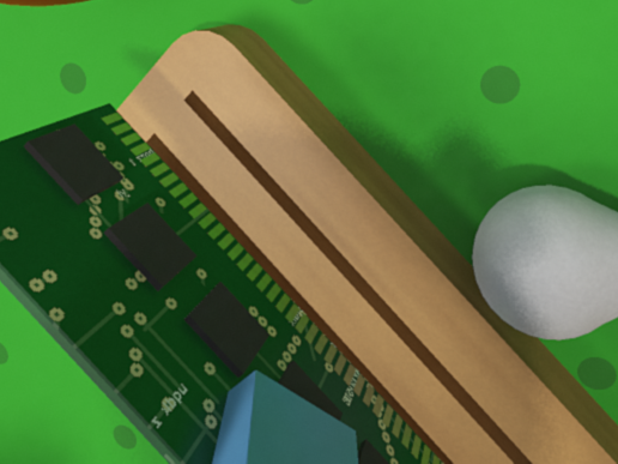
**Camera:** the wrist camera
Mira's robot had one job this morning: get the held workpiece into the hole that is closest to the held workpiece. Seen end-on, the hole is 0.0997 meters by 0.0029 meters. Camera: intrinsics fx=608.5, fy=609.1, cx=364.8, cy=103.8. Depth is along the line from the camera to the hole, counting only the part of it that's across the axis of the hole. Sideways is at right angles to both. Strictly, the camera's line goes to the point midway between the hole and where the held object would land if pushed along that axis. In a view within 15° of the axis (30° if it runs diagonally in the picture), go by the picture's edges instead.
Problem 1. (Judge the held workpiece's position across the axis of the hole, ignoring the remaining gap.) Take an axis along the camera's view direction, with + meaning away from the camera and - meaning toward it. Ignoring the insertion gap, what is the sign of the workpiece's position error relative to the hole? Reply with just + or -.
-

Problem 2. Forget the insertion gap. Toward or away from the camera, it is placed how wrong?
Too much toward the camera

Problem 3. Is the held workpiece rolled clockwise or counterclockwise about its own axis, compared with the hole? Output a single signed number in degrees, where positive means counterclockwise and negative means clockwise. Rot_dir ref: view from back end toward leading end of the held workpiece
-0.4

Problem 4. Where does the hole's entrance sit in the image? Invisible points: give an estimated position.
[368, 294]

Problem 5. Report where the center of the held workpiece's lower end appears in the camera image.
[335, 351]

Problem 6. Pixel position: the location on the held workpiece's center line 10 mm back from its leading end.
[313, 397]

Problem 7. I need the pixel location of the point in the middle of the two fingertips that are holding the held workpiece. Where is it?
[275, 425]

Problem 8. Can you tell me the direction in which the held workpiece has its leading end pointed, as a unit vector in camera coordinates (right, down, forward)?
[0.24, -0.22, 0.94]

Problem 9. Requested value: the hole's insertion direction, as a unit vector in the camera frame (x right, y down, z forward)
[0.28, -0.22, 0.94]

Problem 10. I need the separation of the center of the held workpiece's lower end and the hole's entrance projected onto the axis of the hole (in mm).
22.9 mm

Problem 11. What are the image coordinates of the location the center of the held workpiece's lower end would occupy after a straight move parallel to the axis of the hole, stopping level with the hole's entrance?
[376, 276]

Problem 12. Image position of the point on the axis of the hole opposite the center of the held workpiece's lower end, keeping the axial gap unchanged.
[327, 372]
